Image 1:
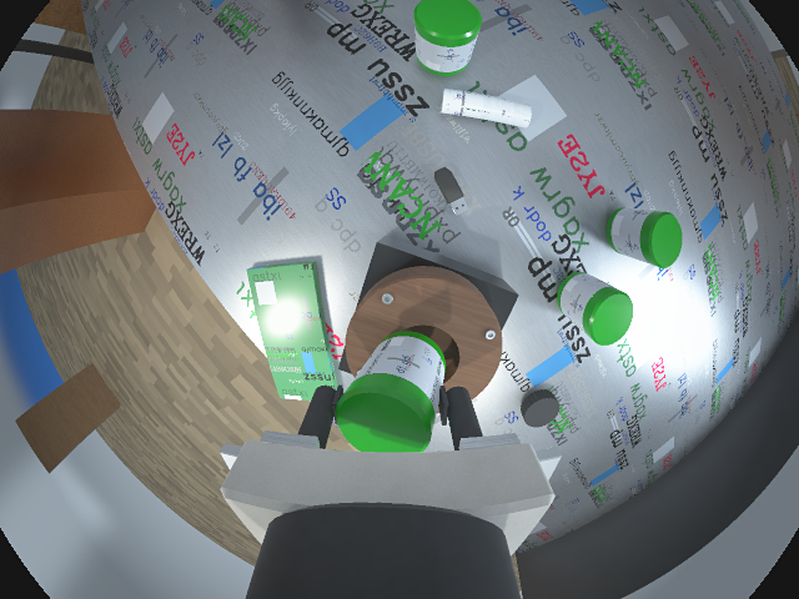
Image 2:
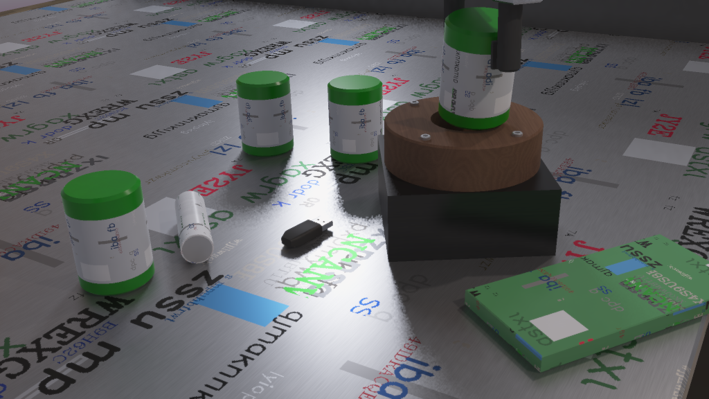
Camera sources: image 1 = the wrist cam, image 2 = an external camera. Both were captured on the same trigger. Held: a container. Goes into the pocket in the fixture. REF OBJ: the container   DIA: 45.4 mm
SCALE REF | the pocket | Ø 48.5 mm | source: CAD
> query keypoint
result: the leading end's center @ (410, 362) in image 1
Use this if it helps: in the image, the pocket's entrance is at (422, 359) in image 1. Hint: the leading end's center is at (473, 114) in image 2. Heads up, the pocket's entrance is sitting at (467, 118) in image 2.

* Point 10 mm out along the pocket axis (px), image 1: (422, 367)
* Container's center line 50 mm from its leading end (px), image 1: (388, 411)
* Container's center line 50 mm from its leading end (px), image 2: (480, 41)
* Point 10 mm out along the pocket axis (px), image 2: (467, 104)
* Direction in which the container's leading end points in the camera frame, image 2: [0.00, 0.83, 0.56]
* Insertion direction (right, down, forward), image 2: [0.03, 0.90, 0.43]
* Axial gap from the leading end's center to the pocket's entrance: 5.3 mm
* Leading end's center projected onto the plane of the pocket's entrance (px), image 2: (472, 122)
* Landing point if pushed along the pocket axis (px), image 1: (410, 358)
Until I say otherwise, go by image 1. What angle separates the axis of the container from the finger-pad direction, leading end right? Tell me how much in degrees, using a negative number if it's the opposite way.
14
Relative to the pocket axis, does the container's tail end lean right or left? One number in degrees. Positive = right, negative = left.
-9
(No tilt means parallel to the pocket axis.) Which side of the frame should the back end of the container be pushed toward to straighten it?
Right
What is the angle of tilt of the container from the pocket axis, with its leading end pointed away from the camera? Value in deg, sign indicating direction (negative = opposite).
1
